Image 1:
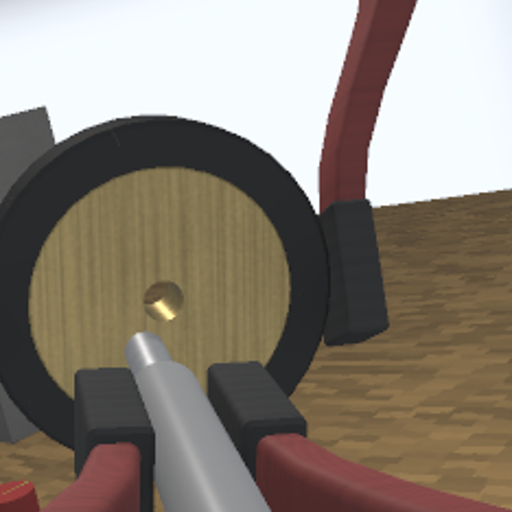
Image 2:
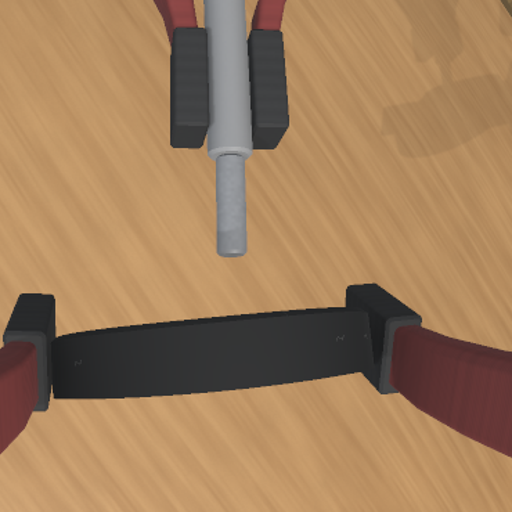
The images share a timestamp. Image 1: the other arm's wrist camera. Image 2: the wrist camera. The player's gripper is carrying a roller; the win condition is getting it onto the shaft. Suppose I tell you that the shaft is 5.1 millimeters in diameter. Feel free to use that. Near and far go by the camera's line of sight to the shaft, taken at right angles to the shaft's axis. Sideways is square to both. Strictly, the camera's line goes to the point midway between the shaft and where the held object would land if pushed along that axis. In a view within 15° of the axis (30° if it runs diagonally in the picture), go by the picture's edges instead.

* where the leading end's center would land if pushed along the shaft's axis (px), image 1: (177,324)
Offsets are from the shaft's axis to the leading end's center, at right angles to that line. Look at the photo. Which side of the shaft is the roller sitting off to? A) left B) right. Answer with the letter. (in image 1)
B
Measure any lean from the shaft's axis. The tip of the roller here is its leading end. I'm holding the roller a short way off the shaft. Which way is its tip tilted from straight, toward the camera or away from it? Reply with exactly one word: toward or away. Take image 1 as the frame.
away
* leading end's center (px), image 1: (163,300)
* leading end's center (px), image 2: (209,329)
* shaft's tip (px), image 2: (231,255)
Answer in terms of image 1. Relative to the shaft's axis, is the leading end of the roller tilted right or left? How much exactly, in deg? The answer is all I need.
4° right
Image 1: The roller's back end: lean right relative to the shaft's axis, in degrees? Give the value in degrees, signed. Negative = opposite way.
-4
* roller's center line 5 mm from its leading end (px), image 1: (155,292)
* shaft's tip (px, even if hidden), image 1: (144,350)
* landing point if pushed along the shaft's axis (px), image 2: (209,251)
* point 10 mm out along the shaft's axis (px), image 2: (232,313)
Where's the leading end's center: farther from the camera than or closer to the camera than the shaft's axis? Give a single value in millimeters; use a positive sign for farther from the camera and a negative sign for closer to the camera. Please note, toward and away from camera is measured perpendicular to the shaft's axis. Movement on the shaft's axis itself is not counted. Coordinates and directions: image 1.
-1.0
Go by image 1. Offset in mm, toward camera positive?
1.0 mm
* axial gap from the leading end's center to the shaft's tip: 12.9 mm
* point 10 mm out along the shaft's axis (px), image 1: (135,329)
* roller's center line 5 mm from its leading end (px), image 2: (211,360)
